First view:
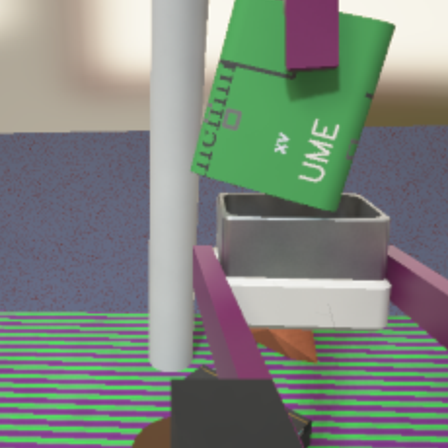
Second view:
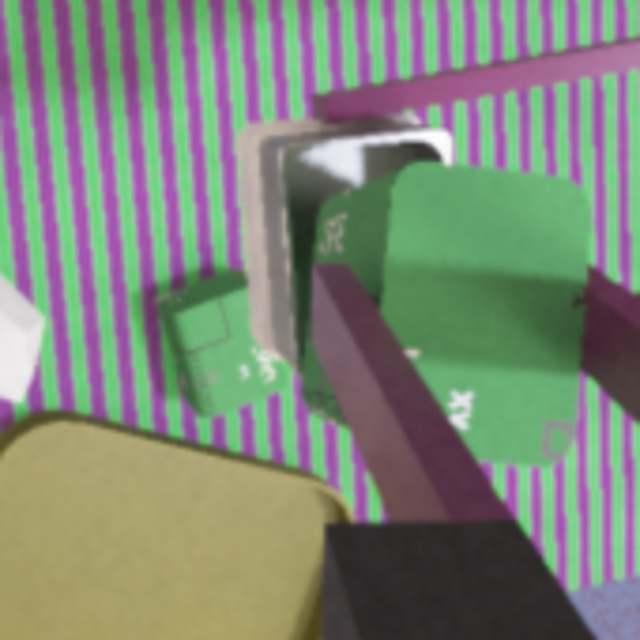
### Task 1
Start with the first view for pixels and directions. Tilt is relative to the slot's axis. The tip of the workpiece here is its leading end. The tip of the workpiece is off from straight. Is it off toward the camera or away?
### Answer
toward
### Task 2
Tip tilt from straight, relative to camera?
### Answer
4° toward the camera.
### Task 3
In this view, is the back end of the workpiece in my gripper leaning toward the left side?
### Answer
No
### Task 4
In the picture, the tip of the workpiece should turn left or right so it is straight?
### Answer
right
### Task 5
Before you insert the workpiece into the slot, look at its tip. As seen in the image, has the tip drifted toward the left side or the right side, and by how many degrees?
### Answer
The left side, 13 degrees
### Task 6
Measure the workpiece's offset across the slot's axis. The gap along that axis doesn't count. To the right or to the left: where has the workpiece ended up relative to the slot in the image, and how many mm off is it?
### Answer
To the left, 9.2 mm
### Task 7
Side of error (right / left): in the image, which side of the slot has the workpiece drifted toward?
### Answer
Left
